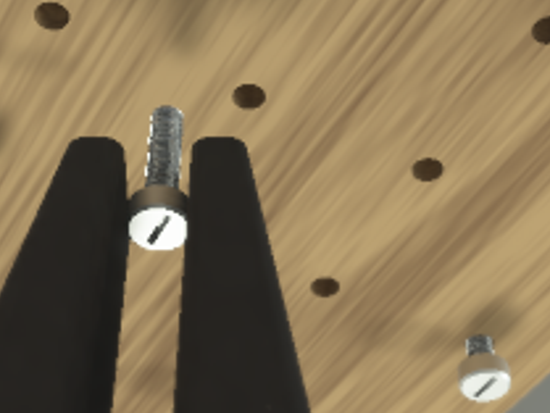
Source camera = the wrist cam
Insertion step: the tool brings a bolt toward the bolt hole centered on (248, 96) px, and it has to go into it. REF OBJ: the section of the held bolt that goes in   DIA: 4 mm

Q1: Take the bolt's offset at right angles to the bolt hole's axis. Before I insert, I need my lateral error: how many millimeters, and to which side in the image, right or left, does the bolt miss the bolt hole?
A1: 10.0 mm, left

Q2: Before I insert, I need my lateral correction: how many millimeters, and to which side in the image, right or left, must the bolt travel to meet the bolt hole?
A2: 10.0 mm, right

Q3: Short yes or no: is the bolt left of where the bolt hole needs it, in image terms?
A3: Yes

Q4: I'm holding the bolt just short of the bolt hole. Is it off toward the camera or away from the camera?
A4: It's off toward the camera.

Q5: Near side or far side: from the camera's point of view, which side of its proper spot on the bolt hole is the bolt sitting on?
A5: Near side
